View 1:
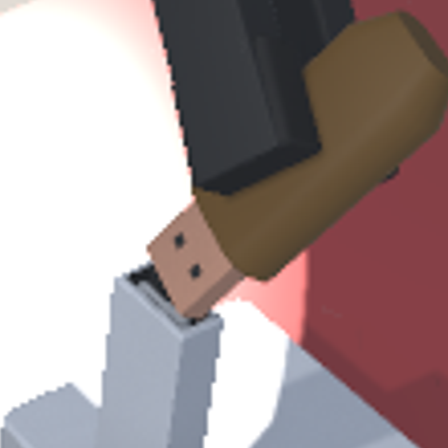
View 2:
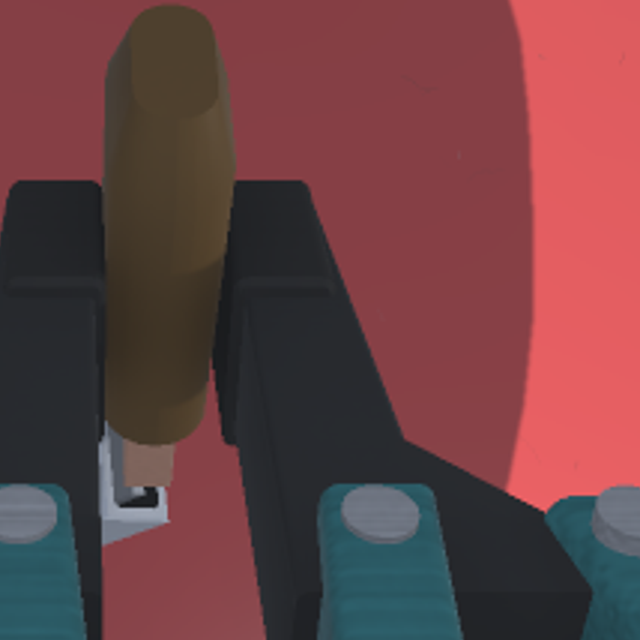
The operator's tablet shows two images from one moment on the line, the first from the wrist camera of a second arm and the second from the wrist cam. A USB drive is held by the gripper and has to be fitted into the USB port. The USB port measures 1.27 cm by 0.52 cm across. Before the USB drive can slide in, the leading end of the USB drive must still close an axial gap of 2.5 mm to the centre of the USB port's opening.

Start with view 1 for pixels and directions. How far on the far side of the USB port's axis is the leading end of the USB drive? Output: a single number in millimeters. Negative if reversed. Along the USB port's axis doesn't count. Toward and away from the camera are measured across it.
0
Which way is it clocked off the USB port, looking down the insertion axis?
Clockwise
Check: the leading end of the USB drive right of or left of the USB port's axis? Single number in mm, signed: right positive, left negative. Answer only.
0
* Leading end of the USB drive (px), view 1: [171, 283]
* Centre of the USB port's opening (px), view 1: [168, 296]
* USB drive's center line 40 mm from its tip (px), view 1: [374, 94]
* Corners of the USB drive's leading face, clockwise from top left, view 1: [143, 246], [164, 251], [200, 320], [178, 316]
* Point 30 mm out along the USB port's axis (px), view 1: [191, 122]
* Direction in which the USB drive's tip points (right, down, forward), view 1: [-0.59, 0.67, 0.46]
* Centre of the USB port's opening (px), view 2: [131, 443]
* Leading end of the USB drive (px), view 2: [145, 435]
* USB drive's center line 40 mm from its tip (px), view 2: [166, 151]
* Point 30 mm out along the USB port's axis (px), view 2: [327, 356]
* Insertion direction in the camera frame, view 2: [-0.51, 0.34, 0.79]
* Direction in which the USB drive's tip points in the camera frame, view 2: [0.00, 0.63, 0.77]
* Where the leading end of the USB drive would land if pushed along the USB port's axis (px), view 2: [130, 441]
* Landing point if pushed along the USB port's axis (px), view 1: [169, 297]
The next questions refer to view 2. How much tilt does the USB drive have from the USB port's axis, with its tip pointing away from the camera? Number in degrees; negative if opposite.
20
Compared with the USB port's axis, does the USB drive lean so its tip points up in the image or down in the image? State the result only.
Down
